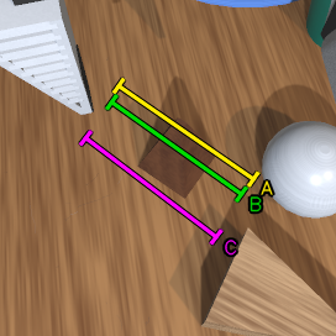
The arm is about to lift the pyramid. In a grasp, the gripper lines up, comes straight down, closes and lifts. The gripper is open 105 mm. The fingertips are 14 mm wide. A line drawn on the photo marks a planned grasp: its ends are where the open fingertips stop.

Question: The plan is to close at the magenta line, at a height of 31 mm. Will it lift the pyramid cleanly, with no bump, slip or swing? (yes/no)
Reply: no
